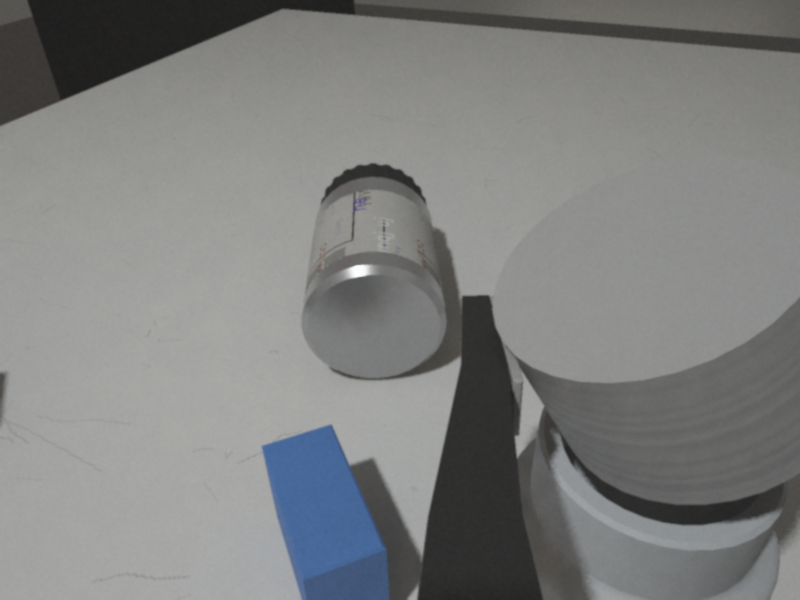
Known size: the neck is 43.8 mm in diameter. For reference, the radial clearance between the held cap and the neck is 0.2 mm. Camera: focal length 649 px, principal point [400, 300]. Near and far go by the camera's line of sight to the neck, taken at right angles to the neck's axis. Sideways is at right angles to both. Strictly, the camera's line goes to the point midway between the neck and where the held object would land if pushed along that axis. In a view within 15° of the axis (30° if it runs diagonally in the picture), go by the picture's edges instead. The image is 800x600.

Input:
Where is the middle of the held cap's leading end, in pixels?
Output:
[691, 381]
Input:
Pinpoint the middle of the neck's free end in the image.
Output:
[658, 441]
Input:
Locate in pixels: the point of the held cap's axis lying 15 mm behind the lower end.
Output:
[666, 323]
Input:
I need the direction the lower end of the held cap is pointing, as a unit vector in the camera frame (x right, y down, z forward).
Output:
[0.50, 0.69, 0.53]
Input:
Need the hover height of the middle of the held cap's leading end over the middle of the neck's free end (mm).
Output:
15.1
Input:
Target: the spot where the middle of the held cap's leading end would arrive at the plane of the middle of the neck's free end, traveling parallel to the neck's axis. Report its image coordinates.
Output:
[671, 440]
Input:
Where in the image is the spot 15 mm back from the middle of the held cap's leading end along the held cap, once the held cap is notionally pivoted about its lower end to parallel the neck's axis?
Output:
[714, 312]
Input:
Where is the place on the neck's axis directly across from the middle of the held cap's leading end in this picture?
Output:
[677, 382]
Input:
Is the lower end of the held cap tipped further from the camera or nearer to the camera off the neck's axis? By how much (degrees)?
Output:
16° further
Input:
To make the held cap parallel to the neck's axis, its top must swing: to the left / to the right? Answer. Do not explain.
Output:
Right
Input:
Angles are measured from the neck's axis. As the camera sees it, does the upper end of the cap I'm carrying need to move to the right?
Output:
Yes
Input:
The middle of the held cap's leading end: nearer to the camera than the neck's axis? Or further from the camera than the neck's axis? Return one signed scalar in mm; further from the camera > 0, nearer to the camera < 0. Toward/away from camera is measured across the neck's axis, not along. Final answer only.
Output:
1.4
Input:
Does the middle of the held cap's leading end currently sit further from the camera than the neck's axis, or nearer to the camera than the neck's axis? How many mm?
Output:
1.4 mm further
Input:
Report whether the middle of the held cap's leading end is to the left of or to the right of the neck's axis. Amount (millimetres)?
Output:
2.1 mm right
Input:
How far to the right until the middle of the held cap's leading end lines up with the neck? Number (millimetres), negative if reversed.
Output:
-2.1
